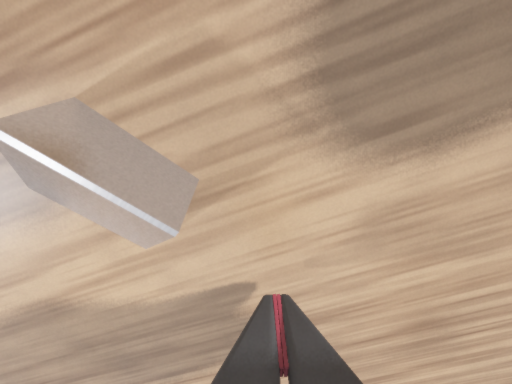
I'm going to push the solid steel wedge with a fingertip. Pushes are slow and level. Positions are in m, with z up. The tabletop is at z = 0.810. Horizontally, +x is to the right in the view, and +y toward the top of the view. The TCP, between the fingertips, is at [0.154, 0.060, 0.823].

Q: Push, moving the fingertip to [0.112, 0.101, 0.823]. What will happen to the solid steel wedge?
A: It slides along with almost no turn.

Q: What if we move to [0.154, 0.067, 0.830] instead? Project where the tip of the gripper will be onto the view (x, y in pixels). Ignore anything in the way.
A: [278, 300]

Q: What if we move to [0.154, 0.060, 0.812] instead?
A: [273, 277]
